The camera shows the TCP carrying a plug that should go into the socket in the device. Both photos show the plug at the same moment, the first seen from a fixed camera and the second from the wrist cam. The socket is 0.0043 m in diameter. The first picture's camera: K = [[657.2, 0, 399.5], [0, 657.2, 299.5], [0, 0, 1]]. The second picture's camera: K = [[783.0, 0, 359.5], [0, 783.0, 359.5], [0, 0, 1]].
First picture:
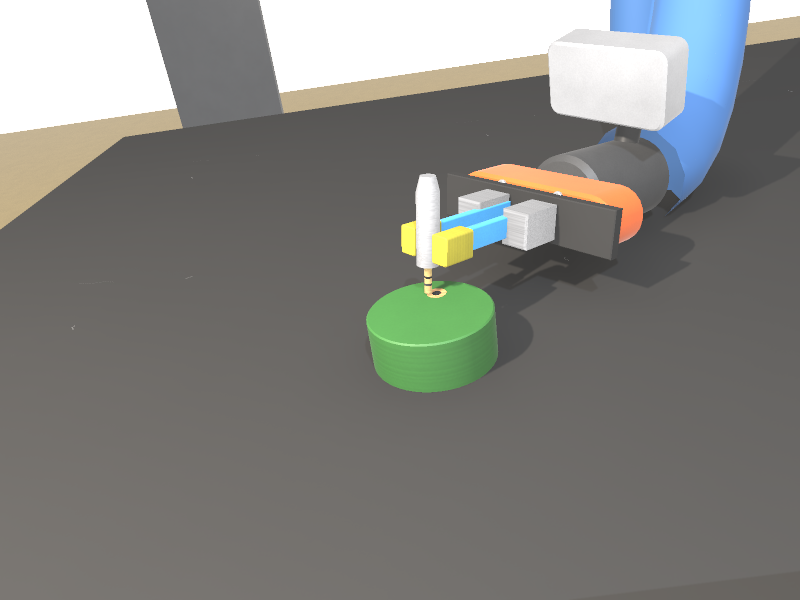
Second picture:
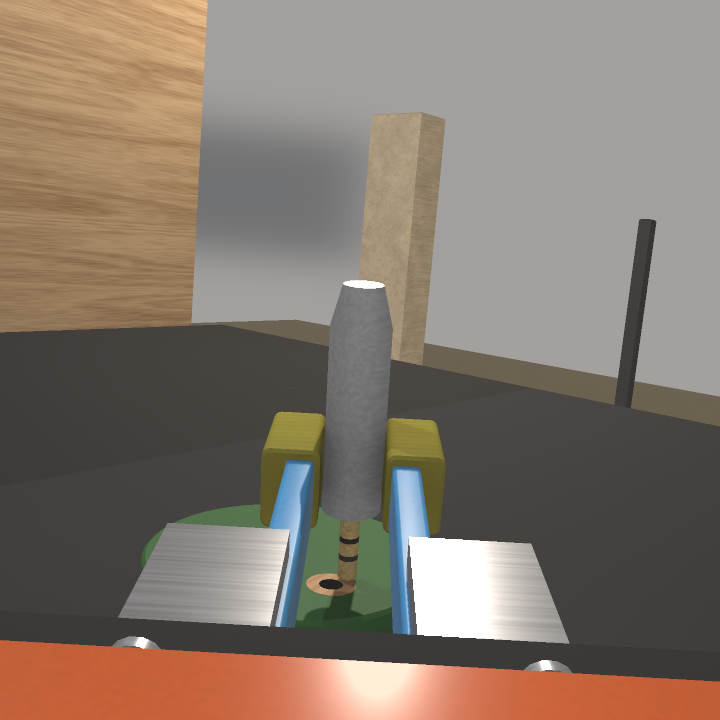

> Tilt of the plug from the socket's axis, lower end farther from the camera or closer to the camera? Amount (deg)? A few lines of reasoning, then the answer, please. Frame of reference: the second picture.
If it were straight, the plug would be seen about 66° from end-on
It's seen about 58° from end-on
Its back end leans 66 - 58 = 8° closer to the camera, so its lower end points farther from the camera
Answer: 8° farther

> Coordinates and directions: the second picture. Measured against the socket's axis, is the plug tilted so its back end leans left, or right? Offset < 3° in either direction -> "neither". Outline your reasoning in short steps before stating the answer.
Lower end at [346, 577]
50 mm back along its center line: [362, 306]
If it were straight, that would be at [370, 301]
The difference has a component of 7.4 px left
At about 6.01 px/mm, that's 7.4 / 6.01 = 1.2 mm
Its back end leans asin(1.2 / 50) = 1° that way, so its lower end points right
Answer: neither

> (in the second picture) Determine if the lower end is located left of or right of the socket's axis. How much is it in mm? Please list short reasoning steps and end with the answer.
Lower end at [346, 577], socket at [331, 584]
Gap along the axis ≈ 0.3 mm
Pushed straight in, it lands at [346, 579]
Its miss has a component of 15.2 px right
Scale that way ≈ 5.6 px/mm
Offset = 15.2 / 5.6 = 2.7 mm
Answer: 2.7 mm right

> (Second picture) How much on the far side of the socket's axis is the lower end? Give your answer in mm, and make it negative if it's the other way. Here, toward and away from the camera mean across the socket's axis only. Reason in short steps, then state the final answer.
The second picture: lower end at [346, 577], socket at [331, 584]
The first picture: lower end at [428, 293], socket at [436, 293]
Let g be the gap along the axis, d the offset away from the second picture's camera, and s the offset to the right in the second picture
s ≈ 2.7 mm
In the second picture it looks 1.4 mm out along the axis: 0.91 g + 0.42 d = 1.4
In the first picture it looks -3.8 mm across the axis (right is positive): -0.74 d - 0.67 s = -3.8
Solving: g = 0.3 mm, d = 2.7 mm
Answer: 2.7
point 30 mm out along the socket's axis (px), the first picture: [429, 231]
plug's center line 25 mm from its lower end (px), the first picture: [428, 240]
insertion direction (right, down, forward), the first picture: [0.13, 0.87, 0.47]
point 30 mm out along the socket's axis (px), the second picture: [344, 419]
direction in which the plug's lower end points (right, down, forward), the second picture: [-0.06, 0.96, 0.28]
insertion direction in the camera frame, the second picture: [-0.08, 0.99, 0.15]
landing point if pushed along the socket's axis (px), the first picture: [428, 293]

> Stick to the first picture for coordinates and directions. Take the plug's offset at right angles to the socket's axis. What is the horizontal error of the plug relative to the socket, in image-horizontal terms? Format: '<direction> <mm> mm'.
left 3.8 mm

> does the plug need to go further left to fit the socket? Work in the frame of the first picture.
no
